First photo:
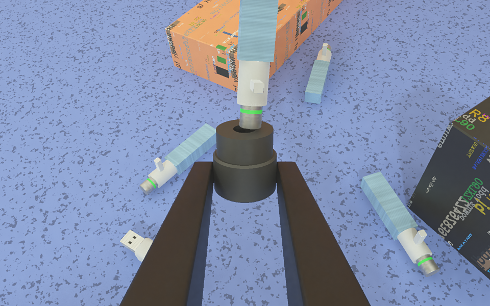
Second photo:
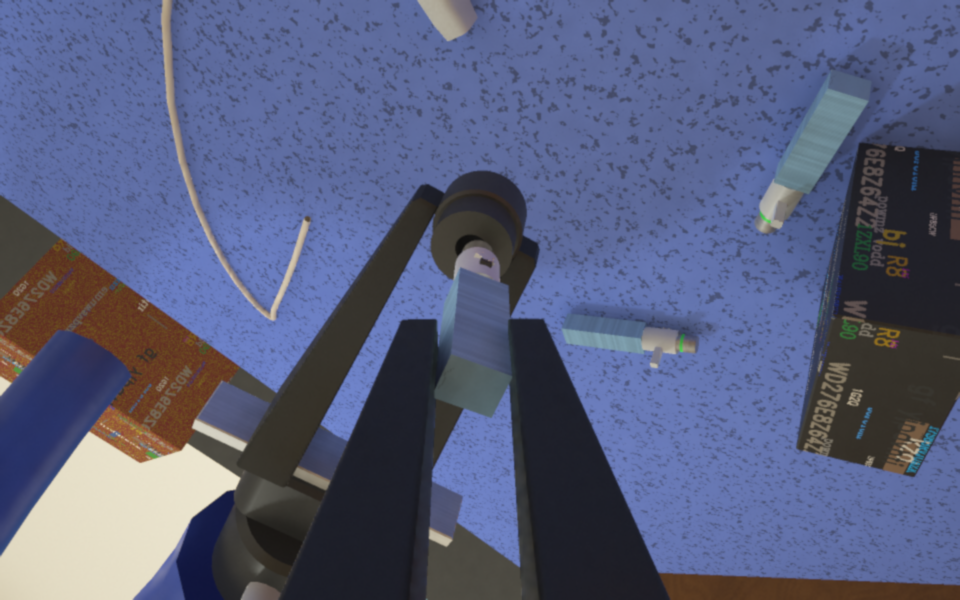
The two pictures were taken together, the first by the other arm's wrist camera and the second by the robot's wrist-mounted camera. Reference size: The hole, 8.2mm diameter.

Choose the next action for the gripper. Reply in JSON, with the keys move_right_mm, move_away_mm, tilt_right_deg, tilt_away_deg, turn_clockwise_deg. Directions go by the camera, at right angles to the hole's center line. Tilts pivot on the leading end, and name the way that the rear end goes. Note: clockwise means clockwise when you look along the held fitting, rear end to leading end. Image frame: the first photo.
{"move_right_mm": -2.0, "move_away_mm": 0.0, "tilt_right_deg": -4, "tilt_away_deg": -8, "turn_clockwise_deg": 0}
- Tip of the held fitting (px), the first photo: (250,126)
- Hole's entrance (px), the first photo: (244,128)
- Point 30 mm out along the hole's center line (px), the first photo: (244,41)
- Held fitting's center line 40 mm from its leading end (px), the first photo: (258,6)
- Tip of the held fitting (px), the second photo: (477,254)
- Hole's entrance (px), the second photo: (471,249)
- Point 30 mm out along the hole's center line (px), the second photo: (450,313)
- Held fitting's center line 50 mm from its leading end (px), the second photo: (473,356)
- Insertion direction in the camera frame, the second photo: [0.14, -0.51, 0.85]
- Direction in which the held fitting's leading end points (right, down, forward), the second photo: [0.01, -0.43, 0.90]
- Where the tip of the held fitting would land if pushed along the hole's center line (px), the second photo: (478,253)
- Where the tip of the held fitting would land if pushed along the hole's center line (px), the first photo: (250,128)
